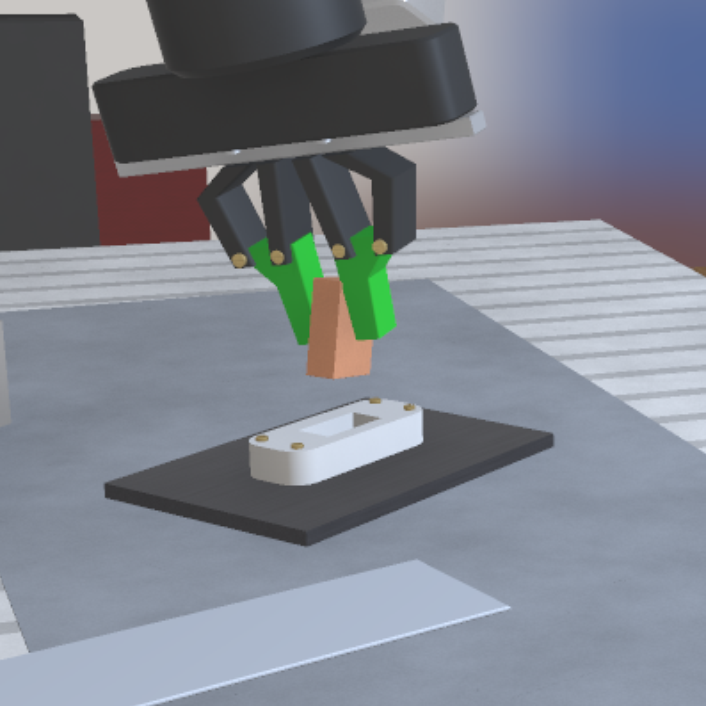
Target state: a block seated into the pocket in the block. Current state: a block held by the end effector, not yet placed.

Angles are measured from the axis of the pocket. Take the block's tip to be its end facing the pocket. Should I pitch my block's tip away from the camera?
Yes.
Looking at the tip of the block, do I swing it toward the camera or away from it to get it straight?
Away
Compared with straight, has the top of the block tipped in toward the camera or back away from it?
It has tipped 7 degrees back away from the camera.
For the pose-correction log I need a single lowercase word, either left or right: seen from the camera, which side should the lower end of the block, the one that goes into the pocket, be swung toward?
right
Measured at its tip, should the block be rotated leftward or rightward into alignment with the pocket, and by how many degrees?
Rightward, 7°
